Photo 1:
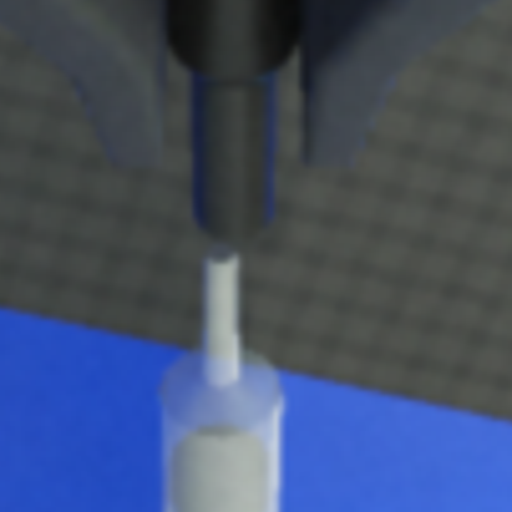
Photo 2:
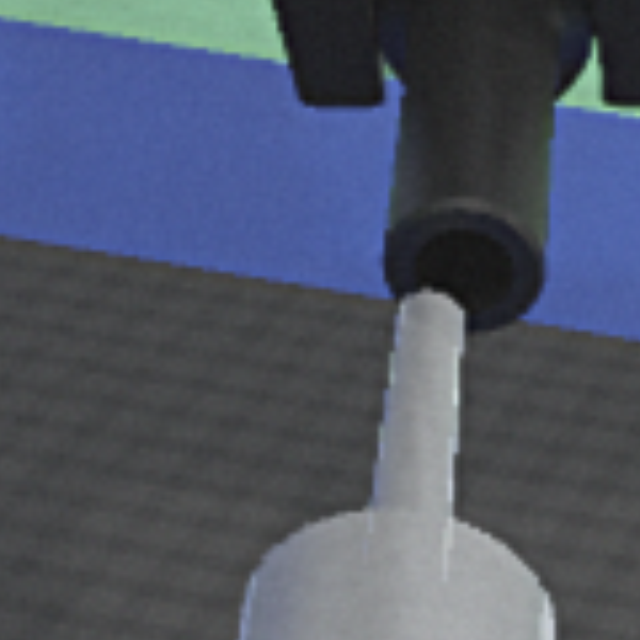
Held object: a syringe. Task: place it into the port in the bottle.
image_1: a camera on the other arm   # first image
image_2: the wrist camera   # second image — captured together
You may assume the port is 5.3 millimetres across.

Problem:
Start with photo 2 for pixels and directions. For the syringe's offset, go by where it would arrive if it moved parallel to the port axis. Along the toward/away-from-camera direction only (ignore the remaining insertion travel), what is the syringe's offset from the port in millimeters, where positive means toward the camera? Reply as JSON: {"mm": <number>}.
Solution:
{"mm": 0.7}

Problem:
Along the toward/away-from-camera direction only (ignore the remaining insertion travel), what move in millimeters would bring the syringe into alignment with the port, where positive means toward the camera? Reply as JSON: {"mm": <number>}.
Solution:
{"mm": -0.7}

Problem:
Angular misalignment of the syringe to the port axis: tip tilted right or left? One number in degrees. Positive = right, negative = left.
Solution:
0

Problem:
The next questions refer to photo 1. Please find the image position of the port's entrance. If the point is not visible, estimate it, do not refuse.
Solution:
(233,214)

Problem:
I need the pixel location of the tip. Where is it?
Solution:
(220,253)

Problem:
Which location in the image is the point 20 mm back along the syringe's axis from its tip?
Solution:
(220,372)

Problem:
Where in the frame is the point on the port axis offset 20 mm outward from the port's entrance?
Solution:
(233,338)

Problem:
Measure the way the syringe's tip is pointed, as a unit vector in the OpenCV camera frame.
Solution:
[0.00, -0.70, -0.72]

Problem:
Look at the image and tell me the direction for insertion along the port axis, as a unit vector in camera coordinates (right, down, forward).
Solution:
[0.00, -0.70, -0.71]

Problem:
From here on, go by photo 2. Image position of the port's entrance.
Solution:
(464,272)

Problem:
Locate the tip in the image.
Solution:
(430,317)

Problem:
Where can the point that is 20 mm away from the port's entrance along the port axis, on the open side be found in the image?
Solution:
(442,521)

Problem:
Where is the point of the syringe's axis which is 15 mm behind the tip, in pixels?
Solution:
(411,510)

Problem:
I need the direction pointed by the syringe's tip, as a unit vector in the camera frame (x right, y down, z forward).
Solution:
[0.00, -0.73, 0.68]

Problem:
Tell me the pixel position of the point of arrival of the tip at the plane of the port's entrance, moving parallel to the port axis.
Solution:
(436,258)

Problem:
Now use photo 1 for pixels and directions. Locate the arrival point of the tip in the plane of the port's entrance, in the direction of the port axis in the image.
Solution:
(219,219)

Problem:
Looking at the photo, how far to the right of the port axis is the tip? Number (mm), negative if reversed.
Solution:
-1.4

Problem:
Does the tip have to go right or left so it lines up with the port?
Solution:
Right
